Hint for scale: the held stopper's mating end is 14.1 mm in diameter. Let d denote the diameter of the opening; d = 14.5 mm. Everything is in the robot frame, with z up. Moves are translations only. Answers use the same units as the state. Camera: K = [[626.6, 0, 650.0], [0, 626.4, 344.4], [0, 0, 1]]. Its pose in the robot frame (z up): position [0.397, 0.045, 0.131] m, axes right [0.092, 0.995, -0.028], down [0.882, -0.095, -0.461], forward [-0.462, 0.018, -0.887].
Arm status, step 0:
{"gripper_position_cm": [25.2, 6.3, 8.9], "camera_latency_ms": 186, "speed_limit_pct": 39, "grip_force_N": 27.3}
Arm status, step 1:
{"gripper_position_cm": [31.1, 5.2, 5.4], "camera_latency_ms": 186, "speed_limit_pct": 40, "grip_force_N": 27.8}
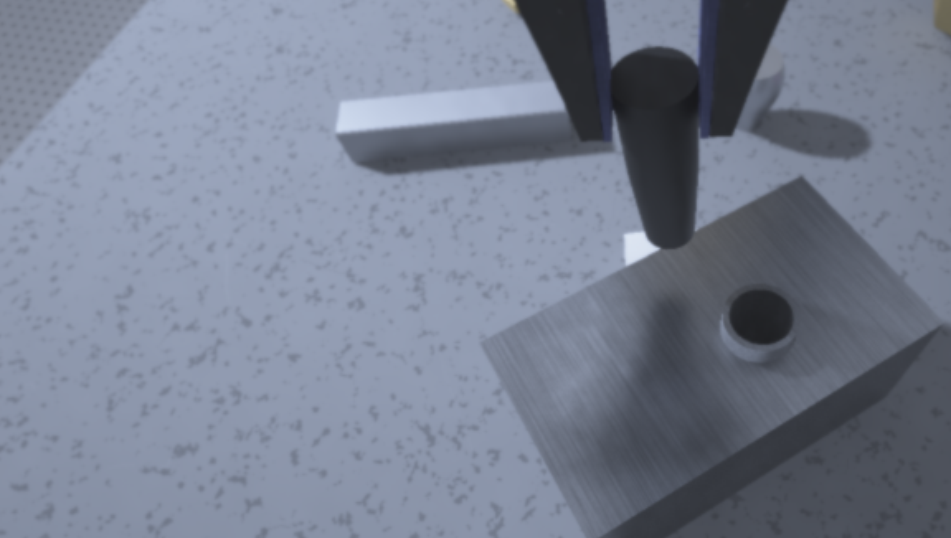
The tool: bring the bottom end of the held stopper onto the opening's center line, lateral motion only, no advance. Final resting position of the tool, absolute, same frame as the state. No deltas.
[32.8, 7.1, 5.4]
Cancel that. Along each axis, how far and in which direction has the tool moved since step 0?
[5.9, -1.1, -3.5]
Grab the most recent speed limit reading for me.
40%
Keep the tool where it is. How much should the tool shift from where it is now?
[0.0, 0.0, 0.0]
